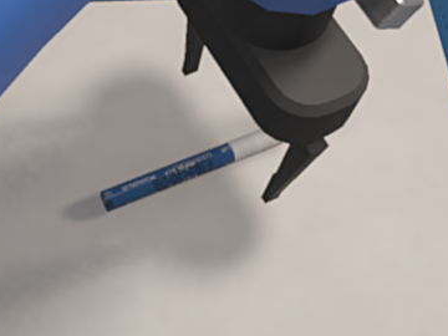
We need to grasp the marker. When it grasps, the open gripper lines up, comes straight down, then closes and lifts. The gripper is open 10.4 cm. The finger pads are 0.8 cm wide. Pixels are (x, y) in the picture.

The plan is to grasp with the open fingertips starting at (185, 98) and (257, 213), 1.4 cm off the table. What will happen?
It slips out of the fingers as they lift.
